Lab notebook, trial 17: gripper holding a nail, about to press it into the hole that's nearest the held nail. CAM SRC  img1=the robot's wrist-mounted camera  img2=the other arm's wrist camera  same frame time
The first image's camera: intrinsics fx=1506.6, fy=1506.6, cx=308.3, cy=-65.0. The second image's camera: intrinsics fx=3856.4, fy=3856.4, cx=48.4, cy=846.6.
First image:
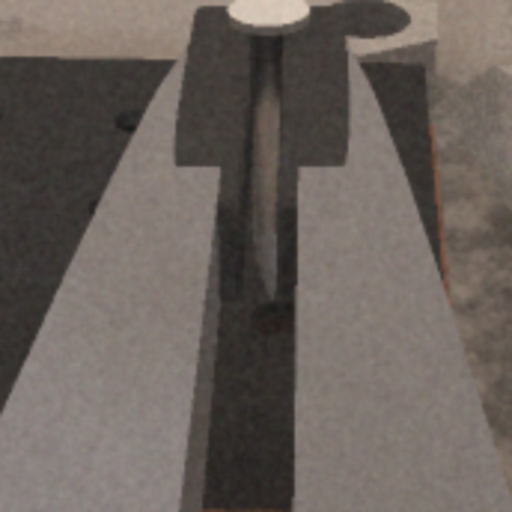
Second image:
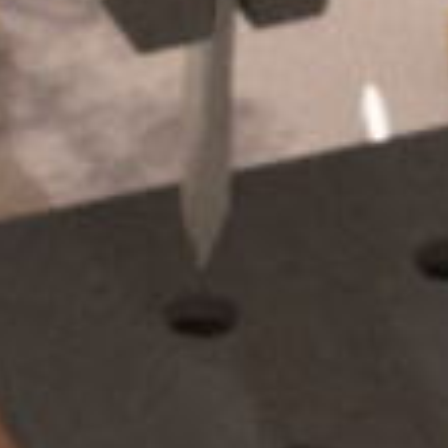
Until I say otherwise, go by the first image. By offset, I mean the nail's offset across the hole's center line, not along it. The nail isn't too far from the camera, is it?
No, it isn't.
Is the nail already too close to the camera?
Yes
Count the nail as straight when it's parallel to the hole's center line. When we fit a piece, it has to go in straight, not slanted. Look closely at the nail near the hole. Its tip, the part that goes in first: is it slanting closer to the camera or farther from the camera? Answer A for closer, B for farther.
A
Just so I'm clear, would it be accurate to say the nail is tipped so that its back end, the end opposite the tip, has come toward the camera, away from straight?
No
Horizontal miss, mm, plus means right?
-0.7 mm
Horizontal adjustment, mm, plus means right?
0.7 mm
